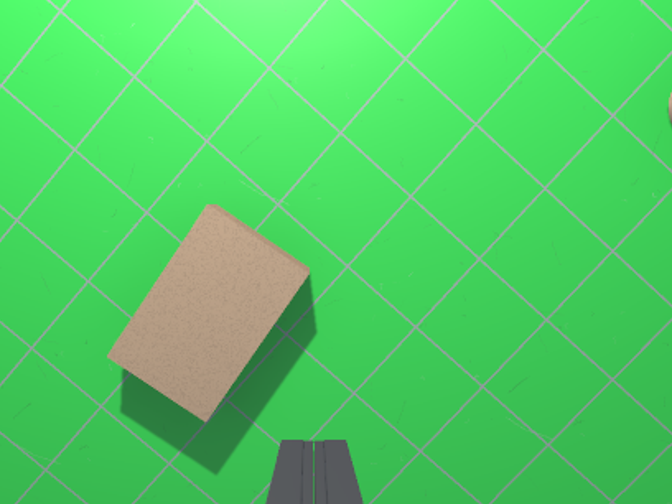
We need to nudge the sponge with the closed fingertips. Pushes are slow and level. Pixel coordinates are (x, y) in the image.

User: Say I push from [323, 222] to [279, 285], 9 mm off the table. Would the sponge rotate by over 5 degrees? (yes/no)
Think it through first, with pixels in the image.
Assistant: In the image, it goes mostly down.
The center of mass is at [211, 310].
The push's line passes right of the center of mass.
Pushing down, right of the center of mass, turns it clockwise.
Answer: yes
